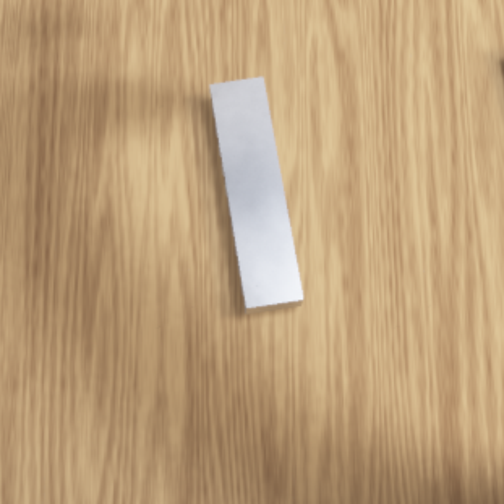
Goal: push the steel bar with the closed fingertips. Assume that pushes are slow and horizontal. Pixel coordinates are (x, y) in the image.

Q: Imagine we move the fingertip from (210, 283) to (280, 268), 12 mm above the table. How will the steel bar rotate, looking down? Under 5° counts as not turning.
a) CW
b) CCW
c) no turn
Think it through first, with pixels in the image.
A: In the image, it goes mostly right.
The center of mass is at (254, 193).
The push's line passes below the center of mass.
Pushing right, below the center of mass, turns it counterclockwise.
Answer: b
